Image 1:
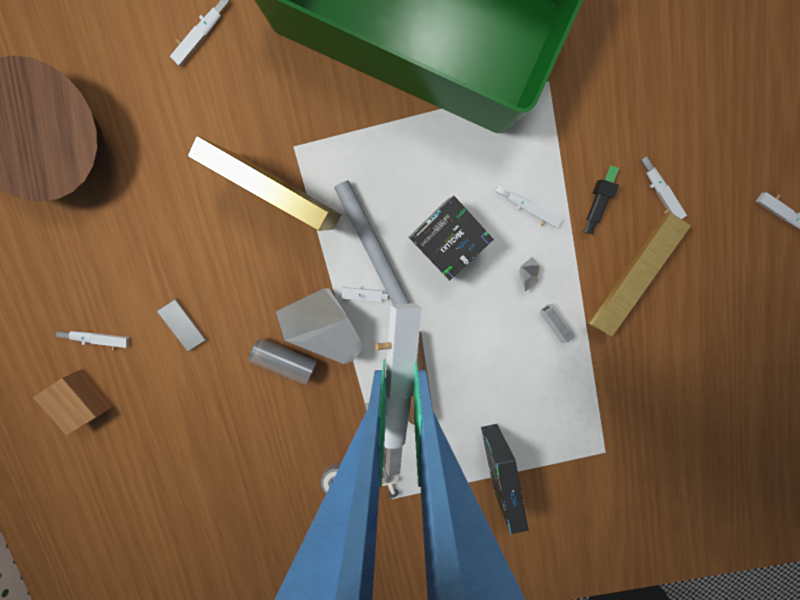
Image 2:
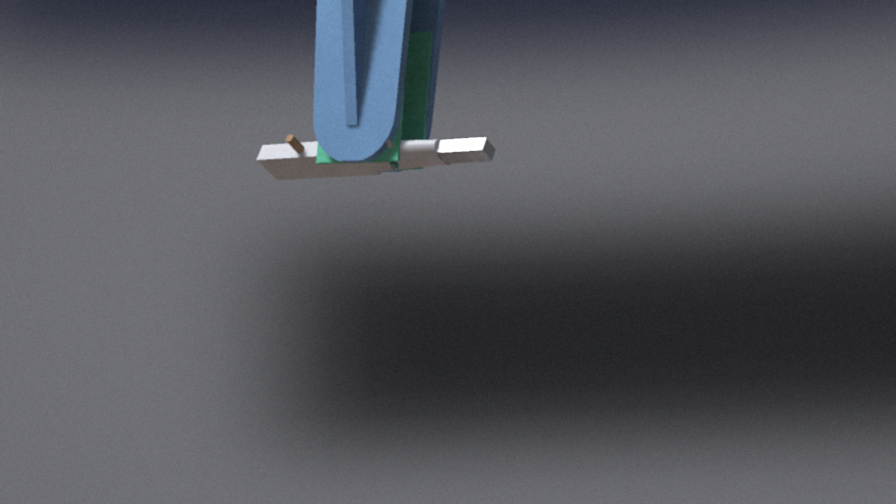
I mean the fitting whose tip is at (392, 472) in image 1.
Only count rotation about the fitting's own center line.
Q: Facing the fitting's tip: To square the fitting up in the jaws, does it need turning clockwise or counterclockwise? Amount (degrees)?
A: counterclockwise, 25°
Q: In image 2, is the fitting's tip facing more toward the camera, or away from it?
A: toward
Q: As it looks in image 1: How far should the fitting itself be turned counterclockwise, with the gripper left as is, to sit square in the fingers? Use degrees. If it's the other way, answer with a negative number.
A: -25
